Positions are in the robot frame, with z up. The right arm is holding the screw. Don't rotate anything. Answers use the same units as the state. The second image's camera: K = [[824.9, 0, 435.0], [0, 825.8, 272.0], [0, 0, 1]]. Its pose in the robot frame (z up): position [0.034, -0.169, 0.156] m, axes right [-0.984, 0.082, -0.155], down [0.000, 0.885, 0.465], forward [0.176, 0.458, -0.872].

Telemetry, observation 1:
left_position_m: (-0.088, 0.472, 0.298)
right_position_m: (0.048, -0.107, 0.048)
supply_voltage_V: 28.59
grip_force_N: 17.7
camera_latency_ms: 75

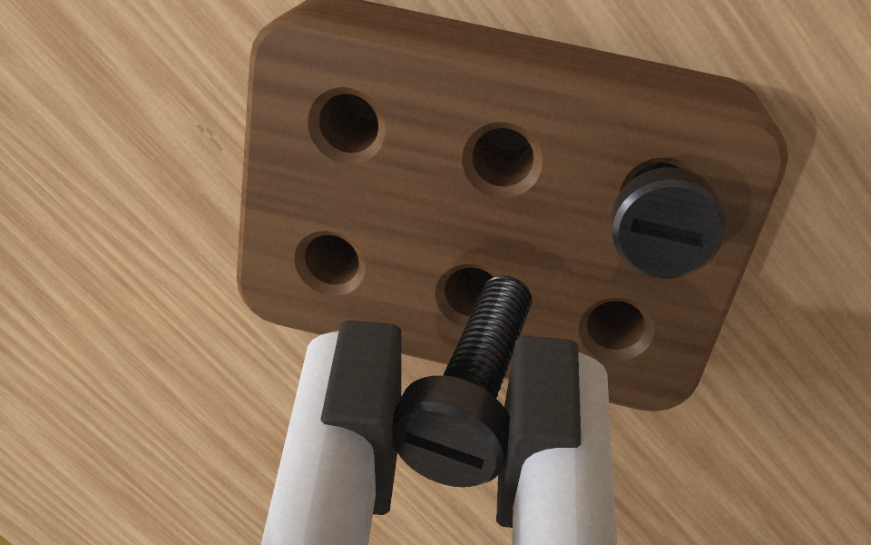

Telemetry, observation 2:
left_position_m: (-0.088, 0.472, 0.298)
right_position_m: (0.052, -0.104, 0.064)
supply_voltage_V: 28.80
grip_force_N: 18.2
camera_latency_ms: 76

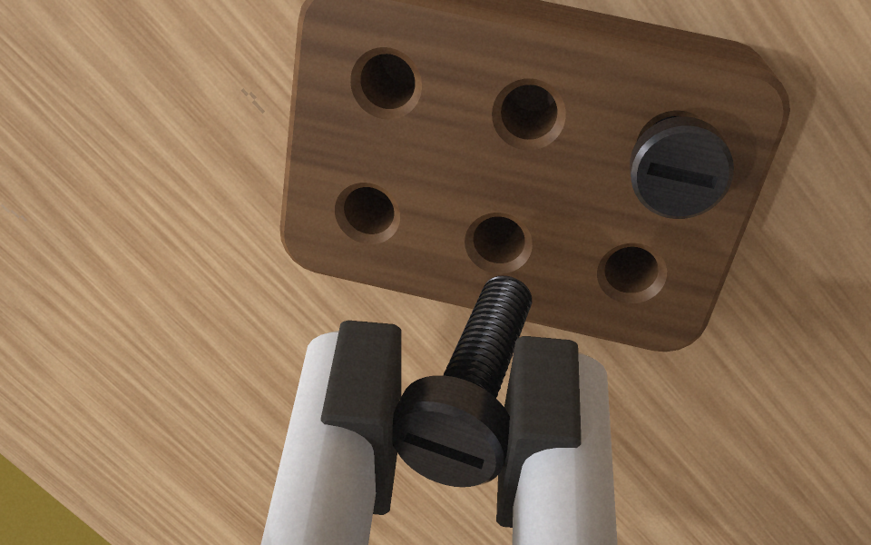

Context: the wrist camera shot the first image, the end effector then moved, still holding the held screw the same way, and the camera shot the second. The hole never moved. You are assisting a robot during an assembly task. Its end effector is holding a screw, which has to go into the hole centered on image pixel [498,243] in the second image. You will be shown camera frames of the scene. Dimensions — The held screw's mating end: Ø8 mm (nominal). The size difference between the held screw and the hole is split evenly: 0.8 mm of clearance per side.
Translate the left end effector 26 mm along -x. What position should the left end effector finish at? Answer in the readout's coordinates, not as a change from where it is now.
(-0.114, 0.472, 0.298)
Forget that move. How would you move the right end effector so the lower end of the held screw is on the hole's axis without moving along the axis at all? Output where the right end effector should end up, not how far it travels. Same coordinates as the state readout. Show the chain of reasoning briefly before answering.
Now at (0.052, -0.104, 0.064)
Move by (0.004, 0.004, 0.000)
x: 0.052 + 0.004 = 0.056
y: -0.104 + 0.004 = -0.100
z: 0.064 + 0.000 = 0.064
=> (0.056, -0.100, 0.064)
